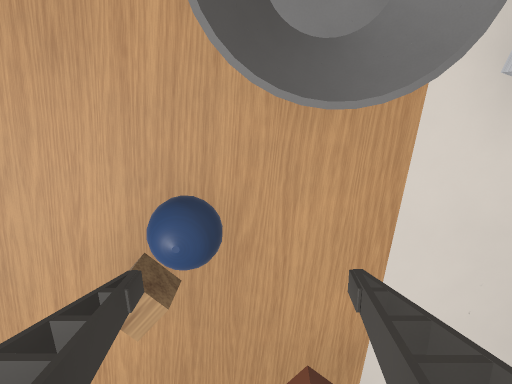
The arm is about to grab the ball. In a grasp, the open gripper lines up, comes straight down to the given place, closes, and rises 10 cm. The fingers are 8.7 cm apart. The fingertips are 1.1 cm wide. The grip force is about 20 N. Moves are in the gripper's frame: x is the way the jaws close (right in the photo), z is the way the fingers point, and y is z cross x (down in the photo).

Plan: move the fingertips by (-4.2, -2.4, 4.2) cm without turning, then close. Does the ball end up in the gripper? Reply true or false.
false

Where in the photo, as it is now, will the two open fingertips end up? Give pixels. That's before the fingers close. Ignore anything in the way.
(88, 198) and (250, 196)

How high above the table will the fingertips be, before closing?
3.3 cm

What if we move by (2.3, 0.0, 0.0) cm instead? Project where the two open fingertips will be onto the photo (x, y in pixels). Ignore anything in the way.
(197, 281) and (404, 280)

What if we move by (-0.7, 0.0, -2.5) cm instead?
(99, 320) and (346, 320)

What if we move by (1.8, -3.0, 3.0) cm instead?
(193, 193) and (373, 191)

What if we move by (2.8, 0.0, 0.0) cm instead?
(208, 280) and (416, 280)
